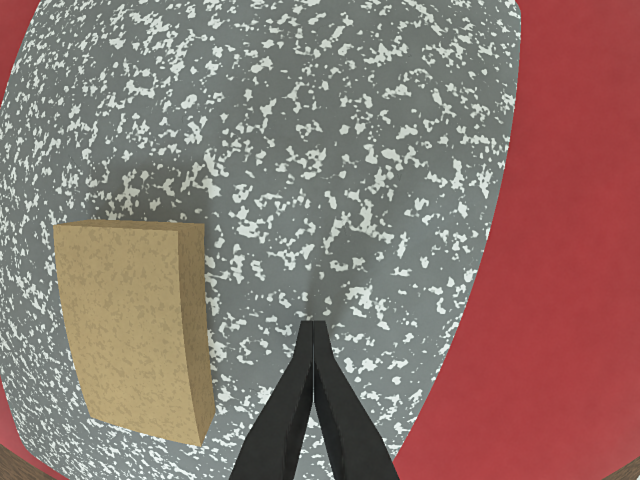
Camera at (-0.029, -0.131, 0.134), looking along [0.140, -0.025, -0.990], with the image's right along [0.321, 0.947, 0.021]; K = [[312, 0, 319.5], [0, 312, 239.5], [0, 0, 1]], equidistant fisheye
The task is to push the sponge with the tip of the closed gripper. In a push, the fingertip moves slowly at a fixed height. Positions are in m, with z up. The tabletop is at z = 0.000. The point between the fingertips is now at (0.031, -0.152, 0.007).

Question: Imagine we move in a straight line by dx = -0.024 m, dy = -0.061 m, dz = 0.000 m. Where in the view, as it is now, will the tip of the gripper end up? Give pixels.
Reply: (174, 330)

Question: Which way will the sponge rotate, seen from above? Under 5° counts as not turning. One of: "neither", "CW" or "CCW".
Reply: neither
